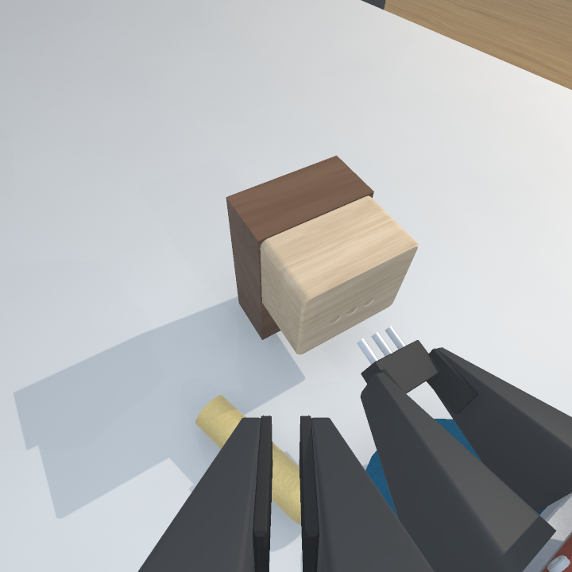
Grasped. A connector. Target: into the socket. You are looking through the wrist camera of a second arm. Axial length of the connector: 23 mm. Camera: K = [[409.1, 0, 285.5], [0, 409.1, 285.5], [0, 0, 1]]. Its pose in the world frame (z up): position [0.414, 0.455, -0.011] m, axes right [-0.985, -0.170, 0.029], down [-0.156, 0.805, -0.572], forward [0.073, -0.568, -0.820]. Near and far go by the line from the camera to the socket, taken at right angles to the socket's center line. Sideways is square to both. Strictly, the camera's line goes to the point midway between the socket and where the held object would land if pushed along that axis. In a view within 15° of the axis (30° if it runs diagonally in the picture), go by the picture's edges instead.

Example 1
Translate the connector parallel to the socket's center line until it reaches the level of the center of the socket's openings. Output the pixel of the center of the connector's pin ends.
[353, 308]
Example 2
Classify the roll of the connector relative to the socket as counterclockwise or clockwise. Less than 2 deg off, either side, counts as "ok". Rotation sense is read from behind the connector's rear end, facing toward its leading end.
clockwise
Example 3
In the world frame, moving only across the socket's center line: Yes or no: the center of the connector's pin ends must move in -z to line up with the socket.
yes
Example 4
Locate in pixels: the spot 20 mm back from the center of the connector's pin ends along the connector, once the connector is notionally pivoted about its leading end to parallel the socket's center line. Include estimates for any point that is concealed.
[411, 379]
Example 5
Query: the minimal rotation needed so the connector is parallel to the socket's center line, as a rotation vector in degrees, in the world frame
[6, 5, 0]
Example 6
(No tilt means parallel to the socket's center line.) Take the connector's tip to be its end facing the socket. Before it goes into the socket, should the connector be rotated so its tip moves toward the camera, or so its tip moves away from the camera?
It should be rotated so its tip moves away from the camera.
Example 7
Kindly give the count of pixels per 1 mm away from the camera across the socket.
0.9
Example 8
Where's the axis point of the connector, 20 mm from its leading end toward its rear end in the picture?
[408, 382]
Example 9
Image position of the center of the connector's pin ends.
[375, 334]
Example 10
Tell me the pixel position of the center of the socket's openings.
[352, 310]
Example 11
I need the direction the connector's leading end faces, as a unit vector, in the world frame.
[0.65, -0.75, 0.14]
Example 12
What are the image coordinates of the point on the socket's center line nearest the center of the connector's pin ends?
[373, 337]
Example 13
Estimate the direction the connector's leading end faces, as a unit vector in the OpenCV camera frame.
[-0.51, -0.78, 0.36]
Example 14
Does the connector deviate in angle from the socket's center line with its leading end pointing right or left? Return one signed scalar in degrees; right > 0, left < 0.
+3.7
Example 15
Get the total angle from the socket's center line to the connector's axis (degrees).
8.0 deg
